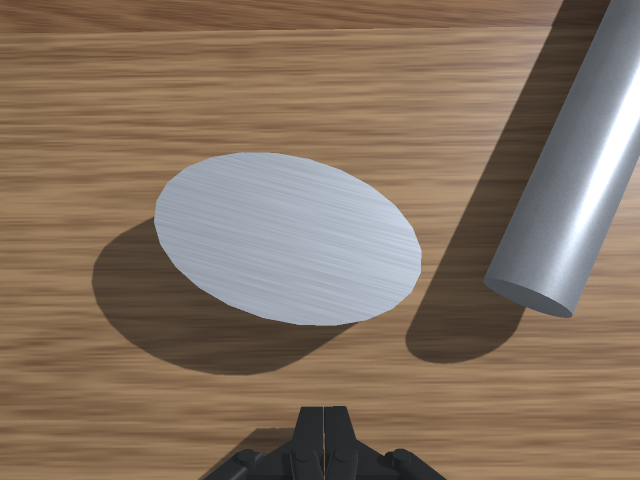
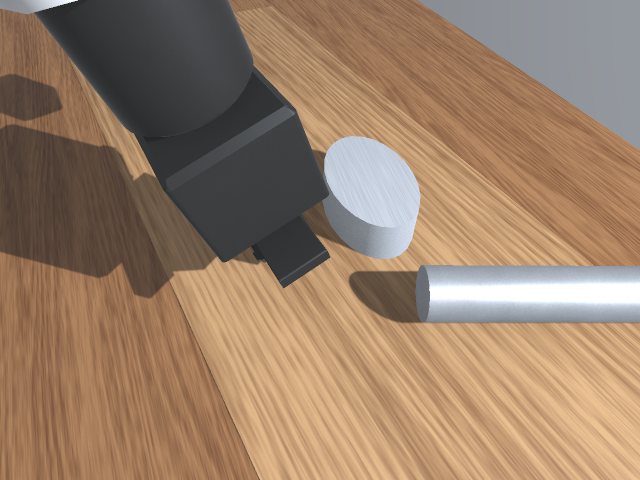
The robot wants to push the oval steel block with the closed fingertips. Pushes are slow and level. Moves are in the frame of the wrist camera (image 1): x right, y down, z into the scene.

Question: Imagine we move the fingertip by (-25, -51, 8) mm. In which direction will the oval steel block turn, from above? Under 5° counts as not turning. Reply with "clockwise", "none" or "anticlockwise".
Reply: clockwise
